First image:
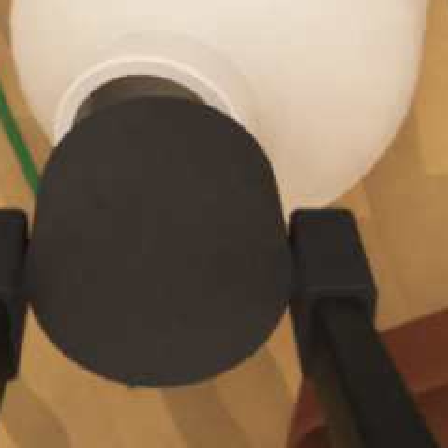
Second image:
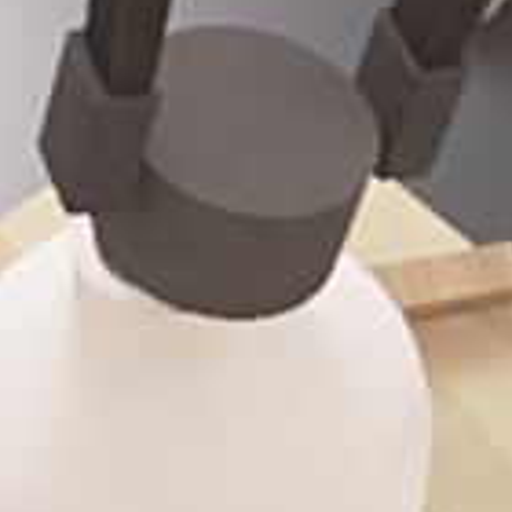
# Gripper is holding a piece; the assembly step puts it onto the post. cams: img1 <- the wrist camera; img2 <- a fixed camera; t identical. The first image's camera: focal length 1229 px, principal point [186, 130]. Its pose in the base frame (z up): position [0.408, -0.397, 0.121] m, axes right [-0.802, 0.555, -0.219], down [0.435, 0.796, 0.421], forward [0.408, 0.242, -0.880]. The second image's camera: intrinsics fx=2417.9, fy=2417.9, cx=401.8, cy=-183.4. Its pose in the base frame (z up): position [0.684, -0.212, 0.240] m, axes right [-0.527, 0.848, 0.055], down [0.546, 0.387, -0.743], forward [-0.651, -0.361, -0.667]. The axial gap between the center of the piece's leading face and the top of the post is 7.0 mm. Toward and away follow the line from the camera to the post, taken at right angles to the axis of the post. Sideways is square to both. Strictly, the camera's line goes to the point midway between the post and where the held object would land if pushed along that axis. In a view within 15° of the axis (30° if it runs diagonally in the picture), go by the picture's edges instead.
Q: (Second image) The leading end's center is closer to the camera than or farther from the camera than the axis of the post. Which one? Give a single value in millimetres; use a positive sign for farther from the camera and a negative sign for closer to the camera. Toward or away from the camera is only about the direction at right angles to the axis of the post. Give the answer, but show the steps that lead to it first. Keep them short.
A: The second image: leading end at [214, 222], post at [181, 227]
The first image: leading end at [158, 205], post at [149, 151]
Let g be the gap along the axis, d the offset away from the second image's camera, and s the offset to the right in the second image
s ≈ 5.1 mm
In the second image it looks 0.7 mm out along the axis: 0.62 g + 0.78 d - 0.01 s = 0.7
In the first image it looks 6.9 mm out along the axis: 0.5 g - 0.86 d - 0.11 s = 6.9
Solving: g = 7.0 mm, d = -4.6 mm
=> -4.6
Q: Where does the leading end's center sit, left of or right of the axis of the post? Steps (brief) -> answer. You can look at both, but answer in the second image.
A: Leading end at [214, 222], post at [181, 227]
Gap along the axis ≈ 7.0 mm
Pushed straight on, it lands at [214, 251]
Its miss has a component of 33.6 px right
Scale that way ≈ 6.65 px/mm
Offset = 33.6 / 6.65 = 5.1 mm
=> right
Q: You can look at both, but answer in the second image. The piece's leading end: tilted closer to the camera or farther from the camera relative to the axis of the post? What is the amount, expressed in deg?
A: 5 deg closer
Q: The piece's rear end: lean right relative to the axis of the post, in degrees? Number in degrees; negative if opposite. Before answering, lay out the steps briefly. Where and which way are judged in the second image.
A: Leading end at [214, 222]
20 mm back along its center line: [247, 126]
If it were straight, that would be at [215, 133]
The difference has a component of 32.1 px right
At about 6.99 px/mm, that's 32.1 / 6.99 = 4.6 mm
Its rear end leans asin(4.6 / 20) = 13° that way, so its leading end points left
=> +13
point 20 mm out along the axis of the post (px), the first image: [116, 209]
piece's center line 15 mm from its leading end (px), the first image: [159, 253]
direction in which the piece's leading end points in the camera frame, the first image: [-0.03, -0.42, 0.91]
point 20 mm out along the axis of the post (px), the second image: [180, 141]
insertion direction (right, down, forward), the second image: [-0.05, 0.74, 0.67]
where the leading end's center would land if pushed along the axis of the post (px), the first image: [168, 185]
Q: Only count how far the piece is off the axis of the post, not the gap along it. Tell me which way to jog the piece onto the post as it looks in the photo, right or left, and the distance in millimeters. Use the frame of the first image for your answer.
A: Left, 5.5 millimeters
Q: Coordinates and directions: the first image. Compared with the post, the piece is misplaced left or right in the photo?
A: Right
